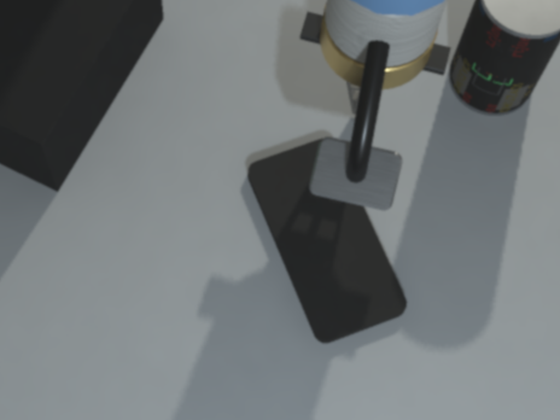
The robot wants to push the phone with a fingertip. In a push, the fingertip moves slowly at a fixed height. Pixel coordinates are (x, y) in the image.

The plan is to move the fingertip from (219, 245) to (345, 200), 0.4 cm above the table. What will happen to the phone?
It slides, and turns clockwise by about 40° (seen from above).
